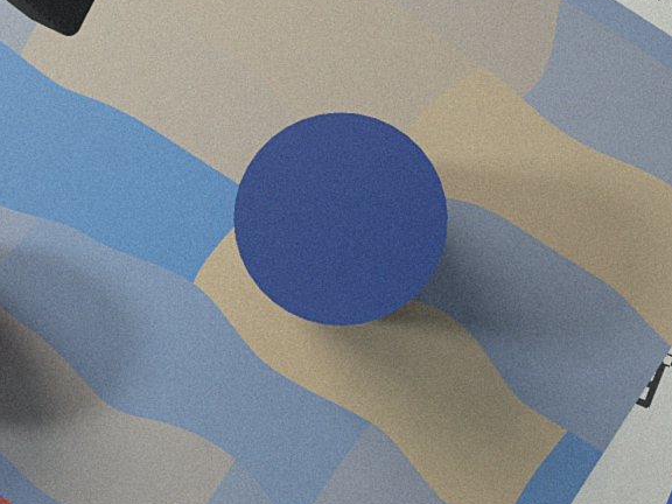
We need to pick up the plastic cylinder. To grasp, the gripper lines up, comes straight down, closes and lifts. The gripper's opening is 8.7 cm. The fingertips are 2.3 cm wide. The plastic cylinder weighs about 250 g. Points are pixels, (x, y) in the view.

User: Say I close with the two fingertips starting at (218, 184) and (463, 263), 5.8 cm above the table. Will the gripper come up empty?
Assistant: No.
